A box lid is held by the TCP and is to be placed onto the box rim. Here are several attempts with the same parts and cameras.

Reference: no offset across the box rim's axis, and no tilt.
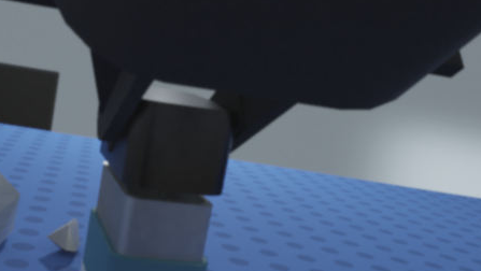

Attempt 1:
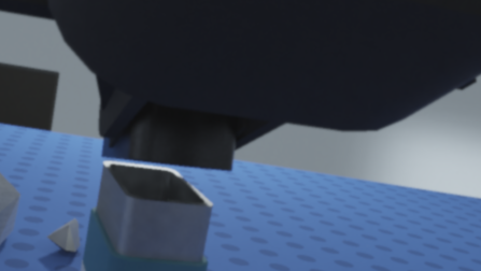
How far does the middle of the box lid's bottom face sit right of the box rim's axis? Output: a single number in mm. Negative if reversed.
1.3
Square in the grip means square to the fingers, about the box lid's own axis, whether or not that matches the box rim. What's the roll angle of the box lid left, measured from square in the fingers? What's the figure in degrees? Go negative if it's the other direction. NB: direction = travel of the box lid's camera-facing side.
0
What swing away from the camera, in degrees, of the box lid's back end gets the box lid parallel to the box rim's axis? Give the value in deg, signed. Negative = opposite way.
-11
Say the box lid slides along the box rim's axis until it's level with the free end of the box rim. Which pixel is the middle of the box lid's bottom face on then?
(156, 185)

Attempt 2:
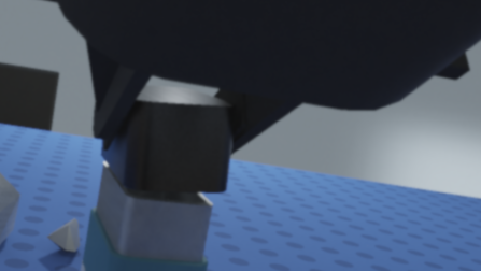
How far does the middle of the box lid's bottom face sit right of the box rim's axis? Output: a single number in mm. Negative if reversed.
0.9
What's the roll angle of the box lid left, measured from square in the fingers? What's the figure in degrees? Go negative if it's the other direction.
0
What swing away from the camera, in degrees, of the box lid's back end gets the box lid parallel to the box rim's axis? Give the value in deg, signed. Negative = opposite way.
1
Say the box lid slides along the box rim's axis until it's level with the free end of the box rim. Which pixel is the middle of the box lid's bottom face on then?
(155, 183)

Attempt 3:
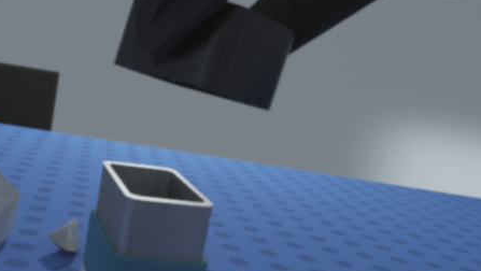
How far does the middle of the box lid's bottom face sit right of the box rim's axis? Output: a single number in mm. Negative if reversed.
5.6
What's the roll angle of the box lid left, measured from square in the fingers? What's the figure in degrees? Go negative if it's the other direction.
-4
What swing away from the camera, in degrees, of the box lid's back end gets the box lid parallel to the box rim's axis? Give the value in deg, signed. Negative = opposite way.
-5
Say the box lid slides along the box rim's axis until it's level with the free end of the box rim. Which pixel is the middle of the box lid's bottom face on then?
(170, 181)

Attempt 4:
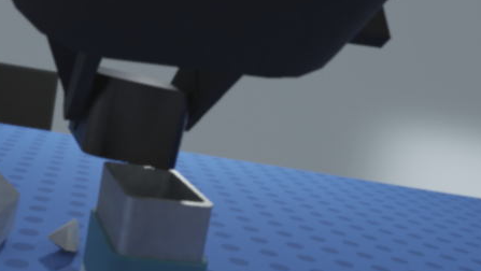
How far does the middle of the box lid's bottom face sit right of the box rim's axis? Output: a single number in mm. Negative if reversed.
-14.2
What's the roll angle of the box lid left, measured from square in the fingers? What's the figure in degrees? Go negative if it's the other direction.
0
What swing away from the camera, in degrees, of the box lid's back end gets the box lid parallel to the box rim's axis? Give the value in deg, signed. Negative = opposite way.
-1
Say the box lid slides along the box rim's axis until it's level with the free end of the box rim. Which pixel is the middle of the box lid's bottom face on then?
(114, 165)

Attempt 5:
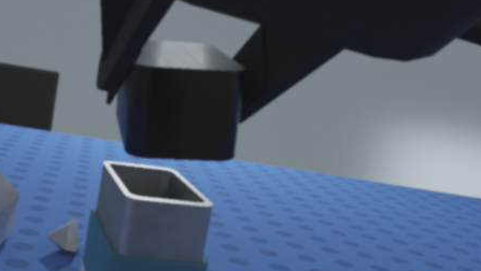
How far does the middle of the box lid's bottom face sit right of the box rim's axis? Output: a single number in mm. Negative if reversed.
2.4
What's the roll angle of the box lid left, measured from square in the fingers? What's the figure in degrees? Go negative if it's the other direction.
5
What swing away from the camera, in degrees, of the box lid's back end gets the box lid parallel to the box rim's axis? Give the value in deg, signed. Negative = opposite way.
8
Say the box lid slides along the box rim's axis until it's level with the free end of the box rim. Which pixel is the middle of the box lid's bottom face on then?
(160, 187)

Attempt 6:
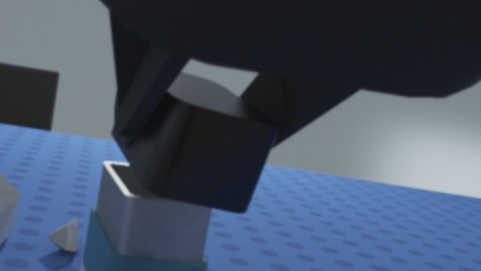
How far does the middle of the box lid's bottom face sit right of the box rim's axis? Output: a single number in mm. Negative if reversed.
5.3
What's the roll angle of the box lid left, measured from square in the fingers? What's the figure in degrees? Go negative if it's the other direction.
-3
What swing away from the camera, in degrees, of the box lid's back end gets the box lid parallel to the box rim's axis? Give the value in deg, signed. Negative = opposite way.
5
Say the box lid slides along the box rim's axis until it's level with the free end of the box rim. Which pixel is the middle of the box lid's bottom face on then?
(168, 196)
